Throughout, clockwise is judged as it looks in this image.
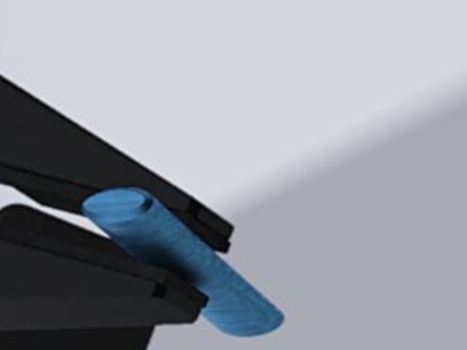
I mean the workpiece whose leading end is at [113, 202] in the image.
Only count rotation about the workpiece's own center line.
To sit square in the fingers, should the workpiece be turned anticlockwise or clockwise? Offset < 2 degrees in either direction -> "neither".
clockwise
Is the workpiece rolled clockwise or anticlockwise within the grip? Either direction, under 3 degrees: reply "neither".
anticlockwise
